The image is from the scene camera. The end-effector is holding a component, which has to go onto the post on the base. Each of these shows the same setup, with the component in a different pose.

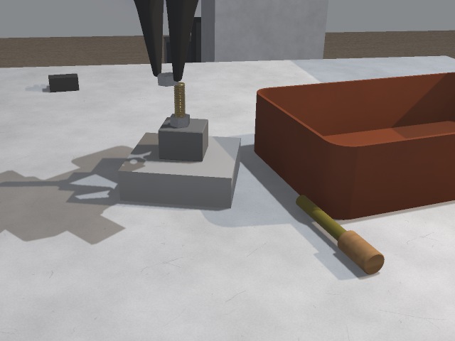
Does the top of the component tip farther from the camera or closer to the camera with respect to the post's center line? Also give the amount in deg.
Farther, 2°

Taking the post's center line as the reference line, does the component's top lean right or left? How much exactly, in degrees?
Left, 2°
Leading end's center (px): (168, 84)
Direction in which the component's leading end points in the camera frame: [0.03, 0.93, 0.38]

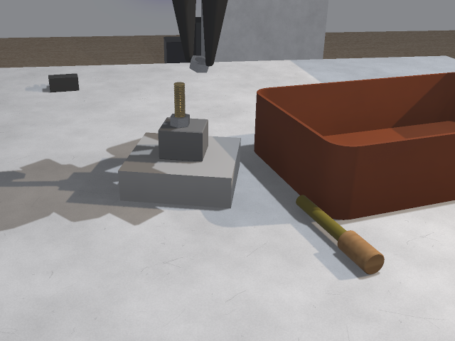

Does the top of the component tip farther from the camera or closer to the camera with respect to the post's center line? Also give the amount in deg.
Closer, 14°

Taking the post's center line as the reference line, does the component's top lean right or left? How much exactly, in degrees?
Right, 11°
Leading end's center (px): (198, 68)
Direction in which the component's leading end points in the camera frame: [-0.22, 0.77, 0.60]

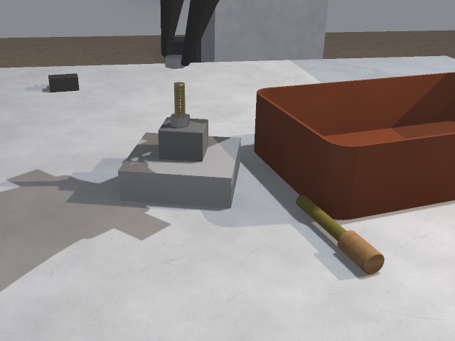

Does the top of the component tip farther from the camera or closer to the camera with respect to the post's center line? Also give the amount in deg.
0°

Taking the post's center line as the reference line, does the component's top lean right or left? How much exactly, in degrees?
0°
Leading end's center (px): (175, 66)
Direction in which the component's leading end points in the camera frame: [-0.02, 0.91, 0.40]

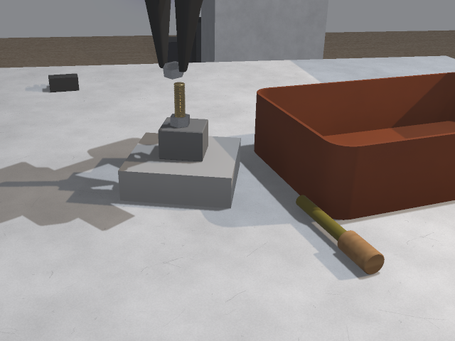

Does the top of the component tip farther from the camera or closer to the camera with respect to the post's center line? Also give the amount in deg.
Closer, 12°

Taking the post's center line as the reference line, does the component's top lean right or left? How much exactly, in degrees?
Left, 5°
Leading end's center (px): (174, 74)
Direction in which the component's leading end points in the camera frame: [0.06, 0.80, 0.60]

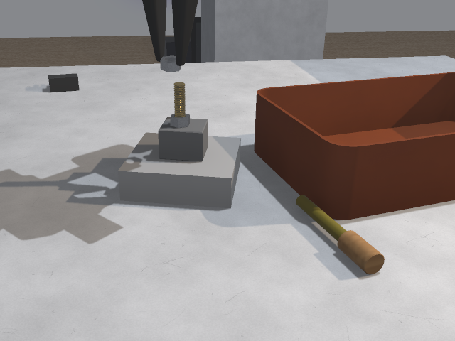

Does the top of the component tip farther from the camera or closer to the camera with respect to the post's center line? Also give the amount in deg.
Closer, 6°

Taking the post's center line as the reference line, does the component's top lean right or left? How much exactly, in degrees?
Right, 1°
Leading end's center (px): (171, 68)
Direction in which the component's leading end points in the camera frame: [-0.04, 0.86, 0.51]
